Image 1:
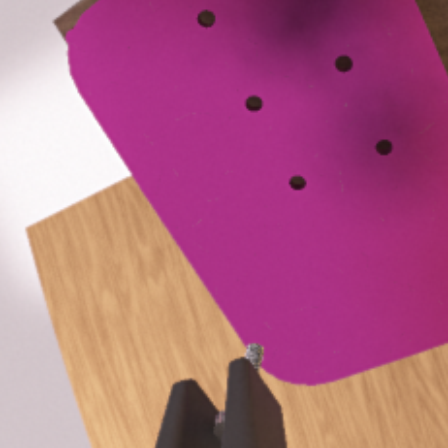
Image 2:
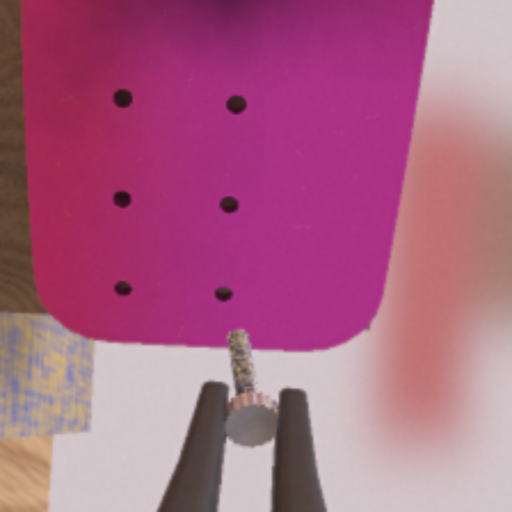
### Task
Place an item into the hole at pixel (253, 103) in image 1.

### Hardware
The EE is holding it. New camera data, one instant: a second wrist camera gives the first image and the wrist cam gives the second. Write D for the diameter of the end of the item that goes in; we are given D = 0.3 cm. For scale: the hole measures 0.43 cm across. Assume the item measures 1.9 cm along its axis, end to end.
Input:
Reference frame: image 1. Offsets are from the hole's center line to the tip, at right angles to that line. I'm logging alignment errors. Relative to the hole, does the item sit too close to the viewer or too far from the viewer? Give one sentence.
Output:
It sits too far from the viewer.

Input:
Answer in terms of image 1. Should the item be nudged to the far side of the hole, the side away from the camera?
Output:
No

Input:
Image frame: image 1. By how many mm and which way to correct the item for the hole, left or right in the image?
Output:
9.8 mm left
